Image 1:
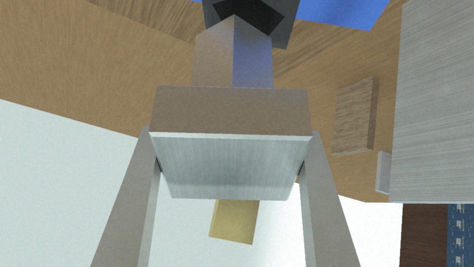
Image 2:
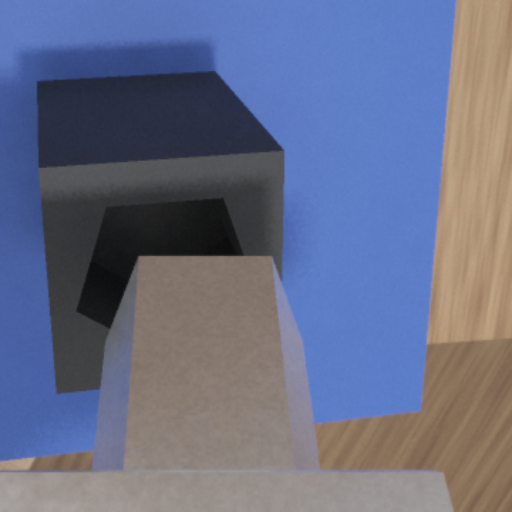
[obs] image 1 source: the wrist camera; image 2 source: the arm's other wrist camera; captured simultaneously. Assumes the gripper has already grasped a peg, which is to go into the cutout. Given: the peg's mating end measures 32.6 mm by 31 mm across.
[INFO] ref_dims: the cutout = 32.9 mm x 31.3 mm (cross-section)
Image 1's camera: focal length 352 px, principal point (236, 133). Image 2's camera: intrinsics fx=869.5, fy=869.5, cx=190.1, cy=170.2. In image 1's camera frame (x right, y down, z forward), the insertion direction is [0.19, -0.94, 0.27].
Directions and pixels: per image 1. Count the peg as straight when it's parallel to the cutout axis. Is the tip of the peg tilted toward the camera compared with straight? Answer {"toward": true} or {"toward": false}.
{"toward": false}
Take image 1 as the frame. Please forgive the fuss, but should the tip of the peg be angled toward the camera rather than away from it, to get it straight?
Yes
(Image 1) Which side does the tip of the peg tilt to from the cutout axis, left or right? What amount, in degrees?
Left, 7.8°
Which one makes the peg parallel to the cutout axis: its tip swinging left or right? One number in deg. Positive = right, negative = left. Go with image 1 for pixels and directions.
7.8
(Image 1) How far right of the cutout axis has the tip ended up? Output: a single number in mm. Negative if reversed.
-4
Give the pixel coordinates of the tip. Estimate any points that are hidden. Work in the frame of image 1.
(233, 45)
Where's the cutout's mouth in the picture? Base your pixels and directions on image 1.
(247, 17)
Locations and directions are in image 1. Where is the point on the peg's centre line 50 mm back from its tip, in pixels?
(230, 141)
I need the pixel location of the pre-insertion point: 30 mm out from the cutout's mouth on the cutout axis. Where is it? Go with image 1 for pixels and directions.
(235, 76)
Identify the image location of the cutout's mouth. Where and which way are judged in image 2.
(167, 275)
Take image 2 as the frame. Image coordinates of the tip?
(204, 319)
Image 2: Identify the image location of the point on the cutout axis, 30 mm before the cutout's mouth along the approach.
(197, 367)
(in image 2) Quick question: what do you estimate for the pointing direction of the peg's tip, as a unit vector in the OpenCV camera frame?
[0.00, -0.60, 0.80]
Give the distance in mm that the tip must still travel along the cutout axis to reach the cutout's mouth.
16 mm
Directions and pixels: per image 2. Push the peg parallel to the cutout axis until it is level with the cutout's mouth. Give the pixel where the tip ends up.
(188, 276)
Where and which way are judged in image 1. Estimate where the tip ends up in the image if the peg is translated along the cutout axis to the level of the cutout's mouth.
(240, 15)
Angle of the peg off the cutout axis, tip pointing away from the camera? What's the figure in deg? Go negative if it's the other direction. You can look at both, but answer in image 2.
-13.9
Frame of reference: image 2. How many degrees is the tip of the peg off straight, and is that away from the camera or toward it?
13.9°, toward the camera
